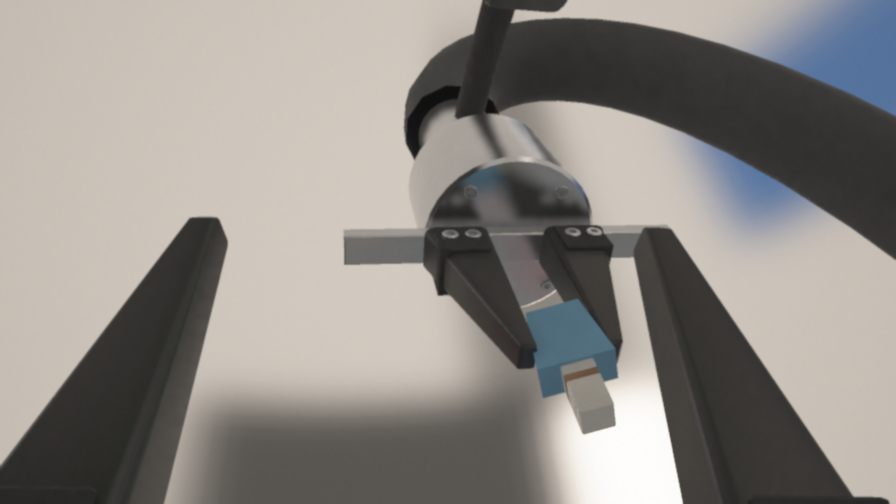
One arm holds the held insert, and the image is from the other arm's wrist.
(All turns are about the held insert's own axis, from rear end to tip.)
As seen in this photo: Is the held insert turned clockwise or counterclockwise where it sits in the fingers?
Counterclockwise

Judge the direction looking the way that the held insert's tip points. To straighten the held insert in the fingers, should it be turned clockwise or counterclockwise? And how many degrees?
17.5° counterclockwise

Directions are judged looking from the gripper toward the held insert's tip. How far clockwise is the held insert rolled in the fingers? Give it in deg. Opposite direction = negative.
17.5

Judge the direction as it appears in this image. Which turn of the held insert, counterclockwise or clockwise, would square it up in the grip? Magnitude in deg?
17.5° clockwise
